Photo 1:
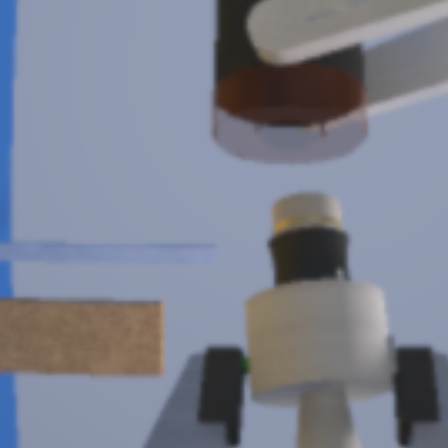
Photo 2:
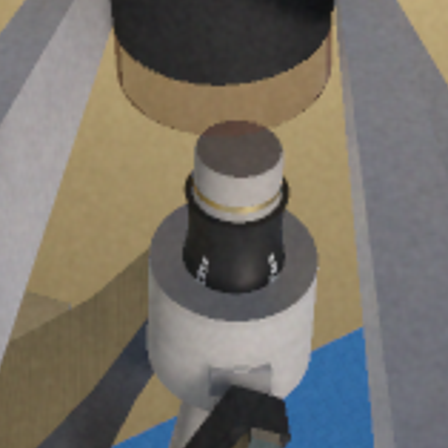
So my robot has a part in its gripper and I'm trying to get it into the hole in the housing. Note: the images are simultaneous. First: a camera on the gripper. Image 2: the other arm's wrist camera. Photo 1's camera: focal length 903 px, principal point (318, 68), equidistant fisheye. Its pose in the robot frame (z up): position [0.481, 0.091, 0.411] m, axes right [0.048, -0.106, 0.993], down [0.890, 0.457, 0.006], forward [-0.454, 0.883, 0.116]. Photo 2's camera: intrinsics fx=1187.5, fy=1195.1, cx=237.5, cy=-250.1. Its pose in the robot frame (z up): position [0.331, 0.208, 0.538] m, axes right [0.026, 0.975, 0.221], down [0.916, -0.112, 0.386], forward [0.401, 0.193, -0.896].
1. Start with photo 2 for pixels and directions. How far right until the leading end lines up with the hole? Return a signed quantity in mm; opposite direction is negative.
-1.5

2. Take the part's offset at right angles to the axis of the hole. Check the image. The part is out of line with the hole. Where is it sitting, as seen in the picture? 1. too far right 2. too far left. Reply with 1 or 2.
1

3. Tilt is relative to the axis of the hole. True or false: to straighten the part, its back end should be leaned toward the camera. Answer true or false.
false

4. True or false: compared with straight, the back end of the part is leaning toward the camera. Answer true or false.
true

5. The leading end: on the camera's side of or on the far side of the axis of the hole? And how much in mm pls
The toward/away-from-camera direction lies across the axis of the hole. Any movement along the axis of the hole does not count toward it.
Camera's side, 2.2 mm

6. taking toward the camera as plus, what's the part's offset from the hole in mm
+2.2 mm
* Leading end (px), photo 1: (305, 205)
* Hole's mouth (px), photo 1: (289, 137)
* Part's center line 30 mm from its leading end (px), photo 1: (321, 384)
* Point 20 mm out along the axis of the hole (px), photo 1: (291, 252)
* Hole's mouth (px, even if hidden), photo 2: (224, 61)
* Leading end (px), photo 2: (239, 148)
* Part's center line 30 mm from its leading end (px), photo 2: (229, 333)
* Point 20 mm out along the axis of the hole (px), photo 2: (228, 186)
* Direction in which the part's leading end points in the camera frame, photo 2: [0.04, -0.93, -0.36]
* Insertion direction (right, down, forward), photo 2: [-0.02, -0.91, -0.42]
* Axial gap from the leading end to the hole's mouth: 11.5 mm
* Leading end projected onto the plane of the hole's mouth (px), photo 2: (237, 73)
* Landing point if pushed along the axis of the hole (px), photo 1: (304, 140)

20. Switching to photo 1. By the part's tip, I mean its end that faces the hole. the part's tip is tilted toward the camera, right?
no
